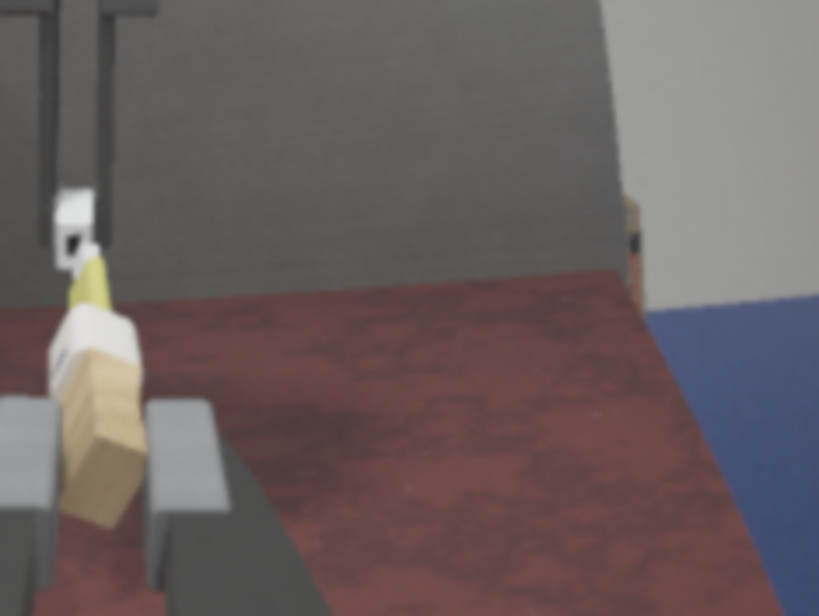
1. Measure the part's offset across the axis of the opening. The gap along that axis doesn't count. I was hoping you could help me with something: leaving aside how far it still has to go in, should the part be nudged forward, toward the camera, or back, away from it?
back
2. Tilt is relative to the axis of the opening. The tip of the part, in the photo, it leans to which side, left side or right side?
left
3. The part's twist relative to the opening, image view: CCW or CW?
CW
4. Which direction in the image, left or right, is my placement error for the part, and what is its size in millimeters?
Right, 2.9 mm
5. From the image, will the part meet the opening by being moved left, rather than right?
Yes
